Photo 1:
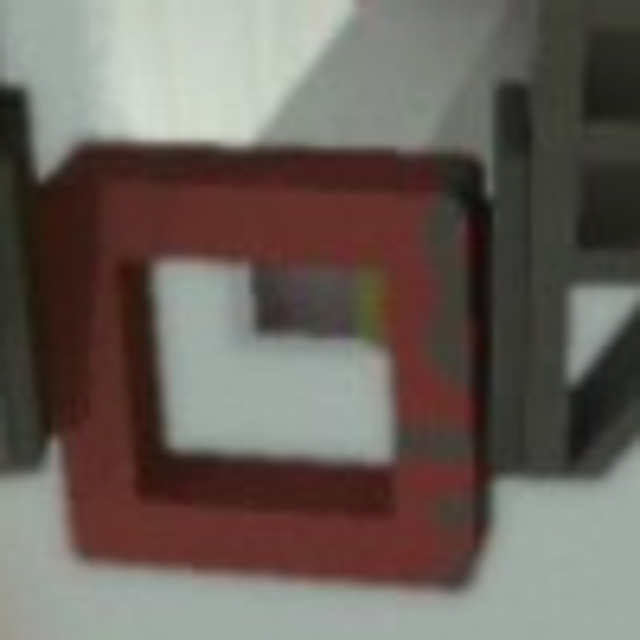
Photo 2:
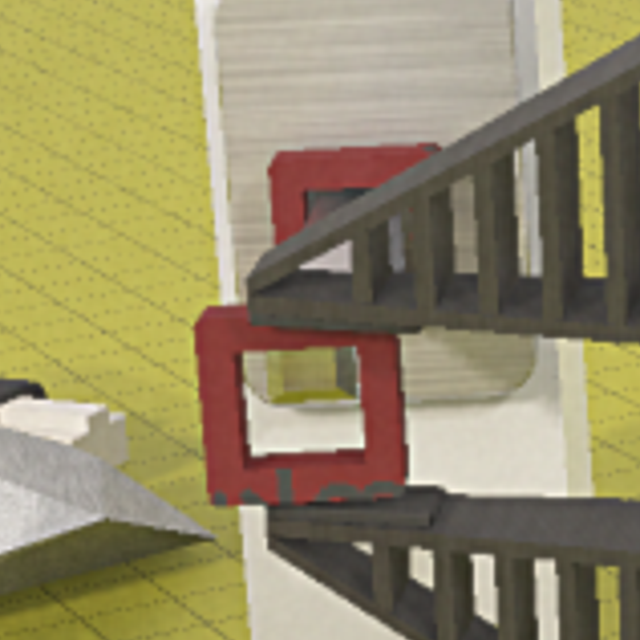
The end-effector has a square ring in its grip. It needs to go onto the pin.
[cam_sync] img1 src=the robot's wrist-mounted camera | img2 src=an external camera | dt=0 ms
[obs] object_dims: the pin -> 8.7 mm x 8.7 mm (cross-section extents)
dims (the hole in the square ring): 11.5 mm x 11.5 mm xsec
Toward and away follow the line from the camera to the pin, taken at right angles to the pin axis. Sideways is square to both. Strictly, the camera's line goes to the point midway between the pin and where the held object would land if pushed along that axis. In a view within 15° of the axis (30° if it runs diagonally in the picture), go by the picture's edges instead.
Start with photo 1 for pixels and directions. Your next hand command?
It's lined up and straight, so guide it straight on.

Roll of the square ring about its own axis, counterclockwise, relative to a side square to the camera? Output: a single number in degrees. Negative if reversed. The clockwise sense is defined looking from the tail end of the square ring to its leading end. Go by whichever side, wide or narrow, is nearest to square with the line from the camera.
30
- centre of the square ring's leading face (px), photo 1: (286, 338)
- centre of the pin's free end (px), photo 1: (303, 287)
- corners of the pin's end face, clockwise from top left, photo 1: (247, 233), (355, 238), (359, 340), (253, 334)
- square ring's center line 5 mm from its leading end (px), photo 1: (257, 388)
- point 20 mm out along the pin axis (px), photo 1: (184, 482)
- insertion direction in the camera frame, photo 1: [0.21, -0.41, 0.89]
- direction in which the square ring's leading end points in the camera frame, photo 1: [0.22, -0.42, 0.88]
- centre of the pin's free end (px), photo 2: (308, 364)
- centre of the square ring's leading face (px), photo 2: (306, 393)
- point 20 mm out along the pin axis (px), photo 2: (284, 422)
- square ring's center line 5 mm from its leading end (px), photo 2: (300, 407)
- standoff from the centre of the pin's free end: 7 mm
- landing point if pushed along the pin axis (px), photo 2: (314, 373)
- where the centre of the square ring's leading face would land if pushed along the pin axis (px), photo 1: (322, 277)

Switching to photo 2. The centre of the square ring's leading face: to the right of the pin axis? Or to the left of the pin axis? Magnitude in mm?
1 mm right
